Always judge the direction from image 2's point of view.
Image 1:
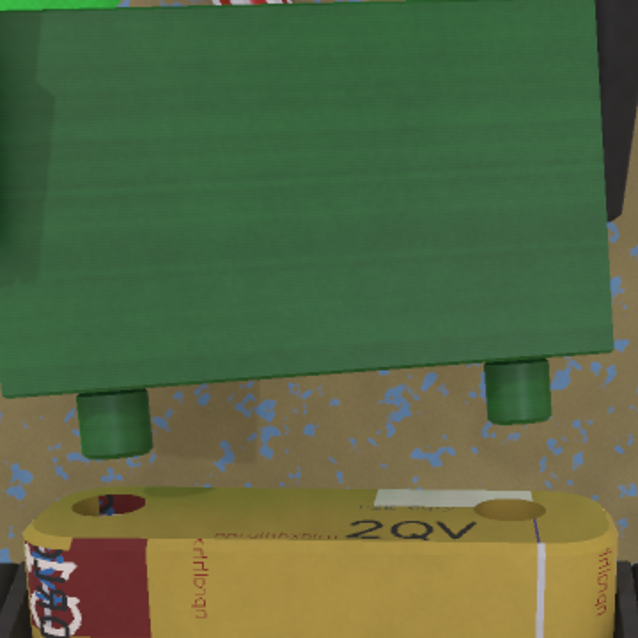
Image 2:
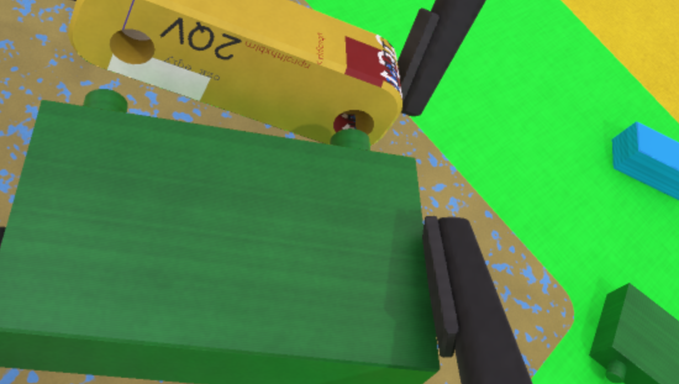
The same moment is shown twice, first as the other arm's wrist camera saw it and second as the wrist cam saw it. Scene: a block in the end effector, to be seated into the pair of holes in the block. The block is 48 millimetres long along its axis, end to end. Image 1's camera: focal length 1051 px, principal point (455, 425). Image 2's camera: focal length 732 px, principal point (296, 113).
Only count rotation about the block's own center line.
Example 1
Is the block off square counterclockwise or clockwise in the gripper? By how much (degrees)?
clockwise, 16.3 deg
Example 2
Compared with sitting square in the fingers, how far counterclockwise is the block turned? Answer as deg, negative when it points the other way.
-16.3
